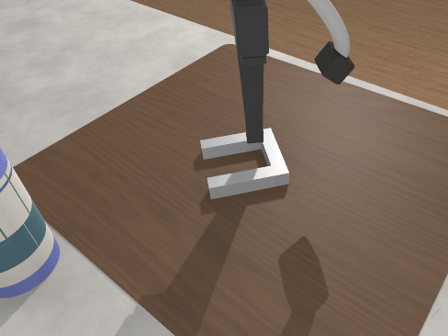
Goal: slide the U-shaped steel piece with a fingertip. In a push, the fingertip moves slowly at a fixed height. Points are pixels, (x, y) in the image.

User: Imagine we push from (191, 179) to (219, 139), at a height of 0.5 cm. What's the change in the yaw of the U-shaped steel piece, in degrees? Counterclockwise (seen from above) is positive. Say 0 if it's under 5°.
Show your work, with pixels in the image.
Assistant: In the image, it goes mostly up.
The center of mass is at (249, 160).
The push's line passes left of the center of mass.
Pushing up, left of the center of mass, turns it clockwise.
Answer: -31
